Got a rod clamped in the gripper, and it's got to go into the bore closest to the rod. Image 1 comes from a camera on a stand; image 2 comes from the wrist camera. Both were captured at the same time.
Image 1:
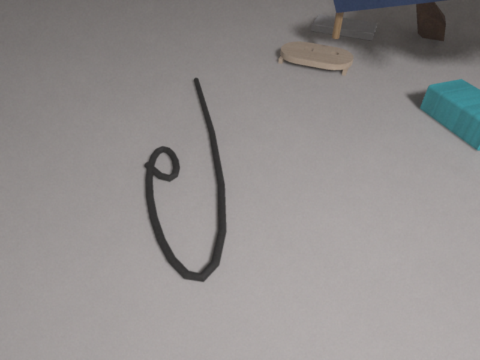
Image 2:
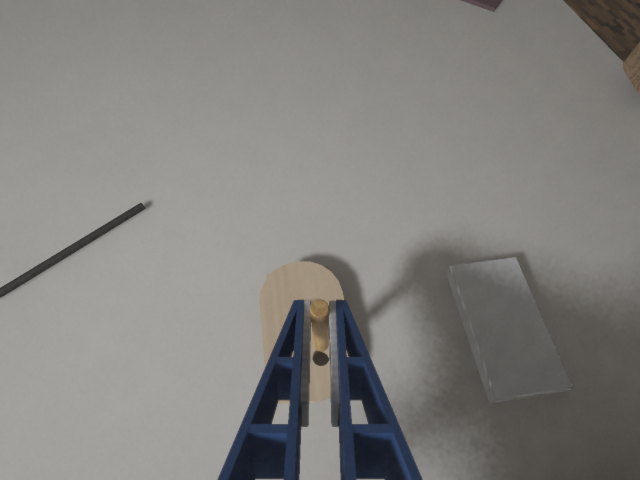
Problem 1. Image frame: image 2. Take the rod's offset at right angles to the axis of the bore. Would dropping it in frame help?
Yes
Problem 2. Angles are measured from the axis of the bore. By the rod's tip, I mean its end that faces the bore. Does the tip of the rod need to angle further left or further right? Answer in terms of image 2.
Further left
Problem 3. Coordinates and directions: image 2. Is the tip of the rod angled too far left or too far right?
Too far right
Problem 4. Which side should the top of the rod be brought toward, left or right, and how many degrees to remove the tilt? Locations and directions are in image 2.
Right, 2°
